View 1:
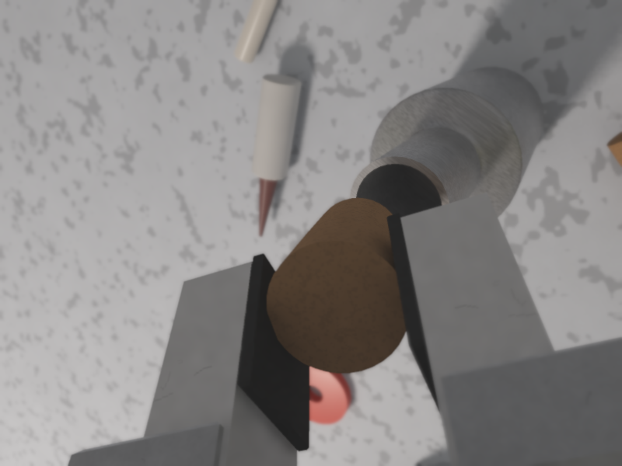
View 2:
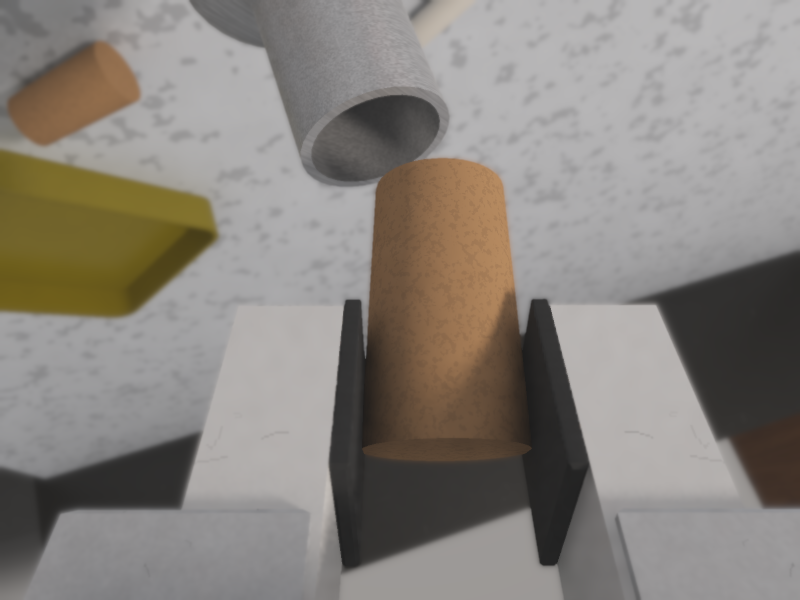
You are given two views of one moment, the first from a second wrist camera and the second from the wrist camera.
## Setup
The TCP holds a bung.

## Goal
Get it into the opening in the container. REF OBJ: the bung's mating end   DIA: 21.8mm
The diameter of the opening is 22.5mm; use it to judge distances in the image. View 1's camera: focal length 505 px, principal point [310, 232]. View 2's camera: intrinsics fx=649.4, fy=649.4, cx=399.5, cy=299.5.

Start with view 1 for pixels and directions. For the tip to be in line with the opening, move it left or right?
right
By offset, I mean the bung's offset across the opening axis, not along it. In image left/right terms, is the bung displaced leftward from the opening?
Yes
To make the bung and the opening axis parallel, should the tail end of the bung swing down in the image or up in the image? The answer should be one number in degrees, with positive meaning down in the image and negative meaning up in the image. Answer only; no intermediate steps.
7
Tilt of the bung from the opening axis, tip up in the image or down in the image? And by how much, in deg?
down, 7°
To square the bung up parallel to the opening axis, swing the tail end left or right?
left
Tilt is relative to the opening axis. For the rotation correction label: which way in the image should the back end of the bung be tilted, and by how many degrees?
Left, 17°
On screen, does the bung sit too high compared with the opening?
No
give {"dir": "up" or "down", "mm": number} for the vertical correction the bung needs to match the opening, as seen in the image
{"dir": "up", "mm": 4.4}
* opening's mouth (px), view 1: [397, 207]
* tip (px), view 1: [357, 239]
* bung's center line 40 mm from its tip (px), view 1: [336, 309]
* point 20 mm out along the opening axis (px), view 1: [368, 235]
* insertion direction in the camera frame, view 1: [0.45, -0.34, 0.82]
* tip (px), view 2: [439, 193]
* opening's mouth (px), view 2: [376, 141]
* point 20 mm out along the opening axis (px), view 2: [414, 244]
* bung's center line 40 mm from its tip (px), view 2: [445, 451]
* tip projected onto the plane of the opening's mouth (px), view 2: [411, 123]
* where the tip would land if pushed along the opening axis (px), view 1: [378, 220]
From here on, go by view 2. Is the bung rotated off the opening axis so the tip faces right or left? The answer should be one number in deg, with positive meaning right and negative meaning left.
18
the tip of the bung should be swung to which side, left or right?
left
